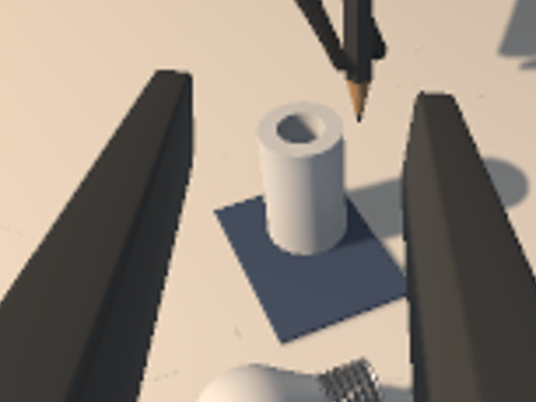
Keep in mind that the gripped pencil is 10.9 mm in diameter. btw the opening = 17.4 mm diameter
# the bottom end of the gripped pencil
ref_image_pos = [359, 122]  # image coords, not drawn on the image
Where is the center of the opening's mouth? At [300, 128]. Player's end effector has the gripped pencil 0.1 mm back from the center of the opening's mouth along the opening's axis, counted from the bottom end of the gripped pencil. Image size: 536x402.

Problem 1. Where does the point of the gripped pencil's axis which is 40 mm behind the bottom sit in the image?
[358, 26]

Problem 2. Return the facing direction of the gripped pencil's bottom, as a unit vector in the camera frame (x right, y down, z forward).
[0.07, 0.78, 0.62]

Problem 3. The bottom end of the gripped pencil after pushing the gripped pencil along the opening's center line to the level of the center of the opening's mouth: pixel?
[359, 122]

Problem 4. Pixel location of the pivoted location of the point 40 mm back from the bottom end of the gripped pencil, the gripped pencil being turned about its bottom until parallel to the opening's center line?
[358, 26]

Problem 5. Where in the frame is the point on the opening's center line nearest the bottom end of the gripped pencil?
[300, 127]

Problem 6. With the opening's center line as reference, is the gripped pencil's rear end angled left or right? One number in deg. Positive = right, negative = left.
0

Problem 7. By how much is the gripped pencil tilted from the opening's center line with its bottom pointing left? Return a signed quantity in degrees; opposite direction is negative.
0
